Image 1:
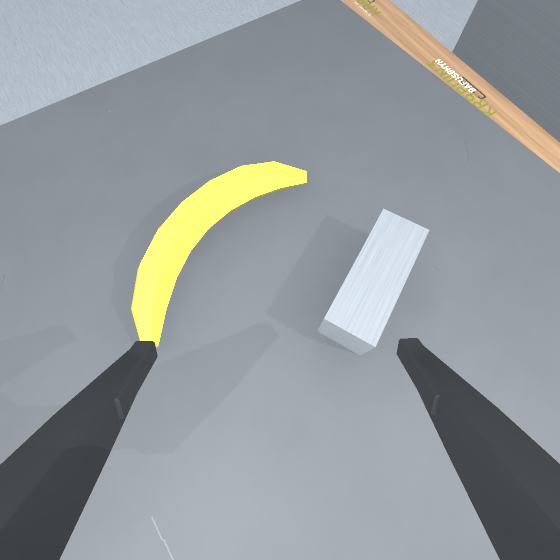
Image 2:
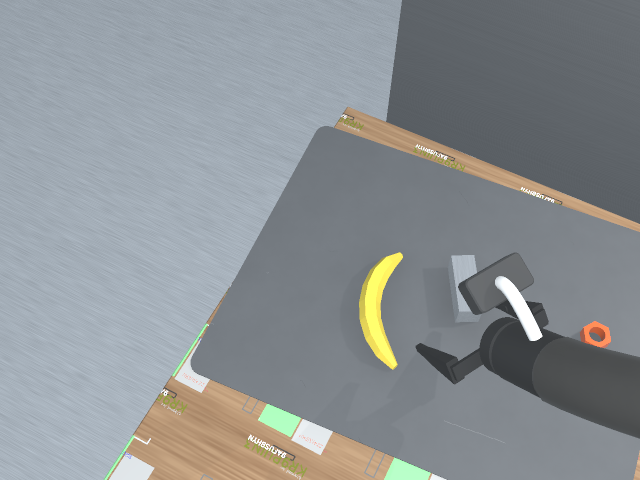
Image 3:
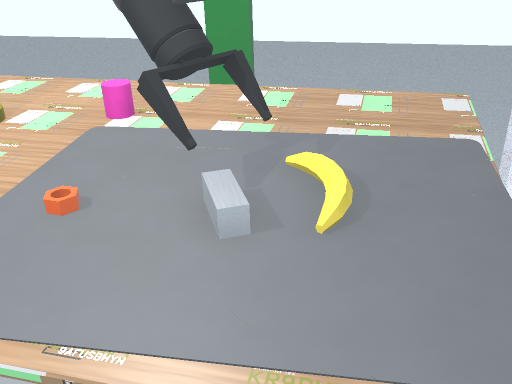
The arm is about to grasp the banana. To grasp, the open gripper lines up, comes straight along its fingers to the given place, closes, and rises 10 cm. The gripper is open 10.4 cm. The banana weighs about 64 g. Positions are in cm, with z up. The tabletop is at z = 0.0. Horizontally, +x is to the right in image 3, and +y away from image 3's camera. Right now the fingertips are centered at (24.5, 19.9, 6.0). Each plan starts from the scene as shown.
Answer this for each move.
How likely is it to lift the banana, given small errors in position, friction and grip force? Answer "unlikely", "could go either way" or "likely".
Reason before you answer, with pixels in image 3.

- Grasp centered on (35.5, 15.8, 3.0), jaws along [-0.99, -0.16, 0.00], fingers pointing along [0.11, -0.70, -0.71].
Open fingertips: (289, 175) and (387, 166)
Their height above the table: 3.0 cm
Way in: clear.
Between the pads: nothing. They close 0.6 cm short of it.
Answer: unlikely

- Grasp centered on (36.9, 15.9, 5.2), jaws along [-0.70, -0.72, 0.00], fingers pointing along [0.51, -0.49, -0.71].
Open fingertips: (321, 167) and (380, 136)
Their height above the table: 5.2 cm
Way in: clear.
Between the pads: nothing. They close 3.7 cm to the side of it.
Answer: unlikely
